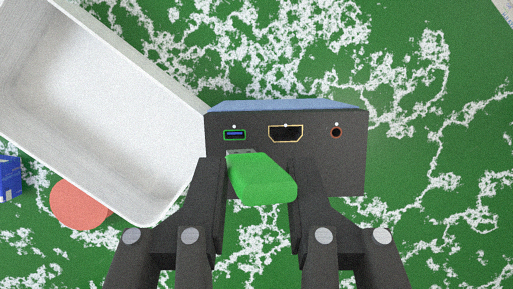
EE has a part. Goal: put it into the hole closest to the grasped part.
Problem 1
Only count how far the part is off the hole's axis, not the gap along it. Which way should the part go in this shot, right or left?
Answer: It should go left.
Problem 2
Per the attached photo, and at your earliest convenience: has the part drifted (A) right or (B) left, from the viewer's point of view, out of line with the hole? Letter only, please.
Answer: A
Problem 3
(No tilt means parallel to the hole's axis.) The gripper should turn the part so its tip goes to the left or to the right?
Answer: So the tip goes to the right.
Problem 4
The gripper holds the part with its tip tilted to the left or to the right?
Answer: The tip is tilted to the left.
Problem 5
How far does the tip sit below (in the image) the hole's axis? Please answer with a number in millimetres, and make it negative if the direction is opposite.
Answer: -2.0
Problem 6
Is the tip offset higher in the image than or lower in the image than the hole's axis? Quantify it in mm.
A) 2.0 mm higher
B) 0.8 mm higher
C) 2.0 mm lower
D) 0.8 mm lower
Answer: A
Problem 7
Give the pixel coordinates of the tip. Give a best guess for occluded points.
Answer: (240, 153)
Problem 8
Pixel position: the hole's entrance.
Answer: (234, 135)
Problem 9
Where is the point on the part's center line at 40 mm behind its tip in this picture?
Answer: (265, 186)
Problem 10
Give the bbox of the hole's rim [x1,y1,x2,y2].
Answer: [224, 130, 245, 139]
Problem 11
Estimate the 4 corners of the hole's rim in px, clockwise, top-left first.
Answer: (224, 131), (244, 130), (245, 139), (224, 139)
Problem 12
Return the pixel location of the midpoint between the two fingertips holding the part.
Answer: (256, 168)
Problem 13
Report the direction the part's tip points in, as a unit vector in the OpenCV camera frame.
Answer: [-0.25, -0.22, 0.94]
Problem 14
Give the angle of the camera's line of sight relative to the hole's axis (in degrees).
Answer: 12 deg
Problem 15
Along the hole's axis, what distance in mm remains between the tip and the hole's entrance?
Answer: Unclear from nearly end-on: about 49 to 68 mm. A look from the side would help.
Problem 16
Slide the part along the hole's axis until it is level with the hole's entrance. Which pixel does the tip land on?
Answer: (244, 132)
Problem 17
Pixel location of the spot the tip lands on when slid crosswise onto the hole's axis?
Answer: (225, 158)
